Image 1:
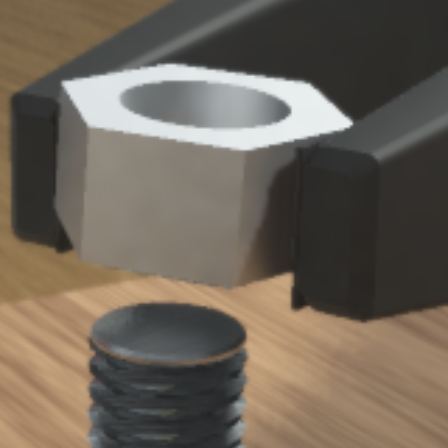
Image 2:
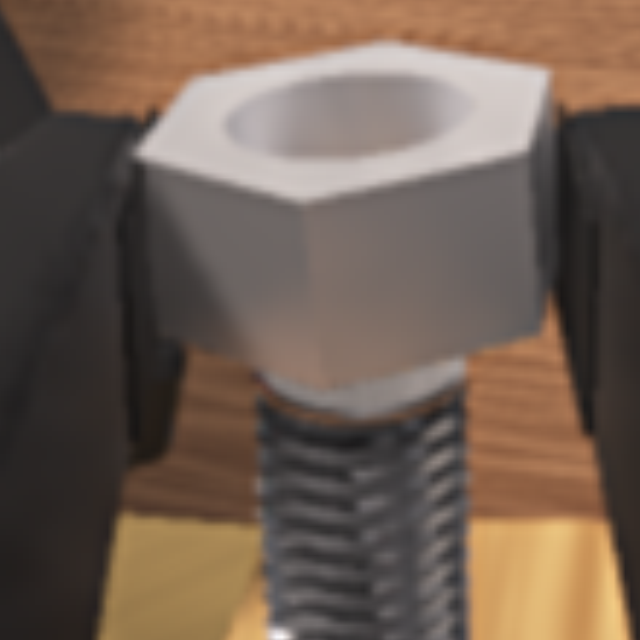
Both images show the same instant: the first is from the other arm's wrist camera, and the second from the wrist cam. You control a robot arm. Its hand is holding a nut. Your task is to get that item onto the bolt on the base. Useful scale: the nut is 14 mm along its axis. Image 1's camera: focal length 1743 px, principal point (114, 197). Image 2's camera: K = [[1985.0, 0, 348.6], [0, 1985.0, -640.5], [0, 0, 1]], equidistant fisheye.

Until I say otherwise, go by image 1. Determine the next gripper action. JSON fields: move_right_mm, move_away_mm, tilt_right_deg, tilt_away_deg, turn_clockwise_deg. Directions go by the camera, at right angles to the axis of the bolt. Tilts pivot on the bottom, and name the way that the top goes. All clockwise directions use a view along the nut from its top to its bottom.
{"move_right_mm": -2.3, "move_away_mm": -4.5, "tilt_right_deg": -3, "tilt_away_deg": 2, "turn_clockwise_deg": 0}
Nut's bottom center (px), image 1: (194, 234)
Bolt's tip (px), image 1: (168, 327)
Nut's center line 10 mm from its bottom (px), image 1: (202, 139)
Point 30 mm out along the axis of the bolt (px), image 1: (175, 27)
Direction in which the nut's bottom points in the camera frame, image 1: [-0.06, 0.94, 0.33]
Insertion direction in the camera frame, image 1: [-0.01, 0.96, 0.29]
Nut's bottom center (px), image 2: (366, 292)
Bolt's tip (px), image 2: (359, 362)
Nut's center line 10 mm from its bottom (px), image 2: (353, 162)
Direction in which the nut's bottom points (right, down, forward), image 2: [0.09, 1.00, -0.02]
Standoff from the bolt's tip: 8.2 mm
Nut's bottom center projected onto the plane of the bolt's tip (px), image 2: (370, 394)
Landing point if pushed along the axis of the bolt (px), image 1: (192, 312)
